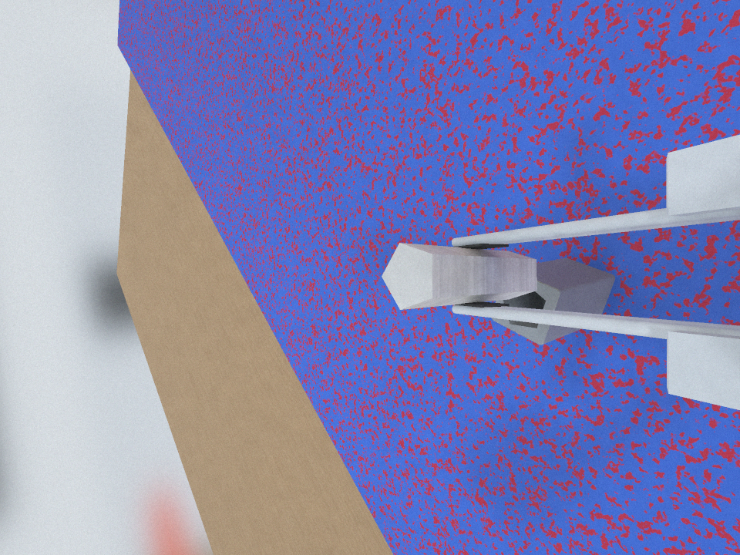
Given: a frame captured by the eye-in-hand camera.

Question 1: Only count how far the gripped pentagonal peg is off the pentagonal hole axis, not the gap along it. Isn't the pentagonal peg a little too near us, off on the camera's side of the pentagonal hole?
Yes

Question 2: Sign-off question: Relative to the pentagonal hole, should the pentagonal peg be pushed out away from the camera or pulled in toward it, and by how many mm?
Out away from the camera, 9 mm

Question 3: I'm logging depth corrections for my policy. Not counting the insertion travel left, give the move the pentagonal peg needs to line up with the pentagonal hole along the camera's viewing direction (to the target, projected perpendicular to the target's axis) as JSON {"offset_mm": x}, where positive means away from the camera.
{"offset_mm": 9}

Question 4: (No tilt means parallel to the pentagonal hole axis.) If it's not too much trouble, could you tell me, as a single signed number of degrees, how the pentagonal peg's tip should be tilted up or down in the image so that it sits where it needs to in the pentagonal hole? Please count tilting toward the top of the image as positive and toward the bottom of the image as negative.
+4°

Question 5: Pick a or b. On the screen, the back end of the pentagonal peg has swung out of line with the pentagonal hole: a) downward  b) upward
b

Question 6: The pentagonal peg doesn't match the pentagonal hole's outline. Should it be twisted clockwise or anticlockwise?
clockwise

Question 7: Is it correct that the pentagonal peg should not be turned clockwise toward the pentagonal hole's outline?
No

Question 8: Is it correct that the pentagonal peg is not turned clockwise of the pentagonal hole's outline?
Yes

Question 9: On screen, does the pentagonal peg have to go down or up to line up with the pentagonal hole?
Down

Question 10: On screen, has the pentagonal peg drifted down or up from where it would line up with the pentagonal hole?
Up

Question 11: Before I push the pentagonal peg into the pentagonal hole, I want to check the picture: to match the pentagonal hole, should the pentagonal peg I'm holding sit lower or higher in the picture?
lower

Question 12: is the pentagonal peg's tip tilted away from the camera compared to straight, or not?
yes

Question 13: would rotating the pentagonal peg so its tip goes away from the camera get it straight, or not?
no
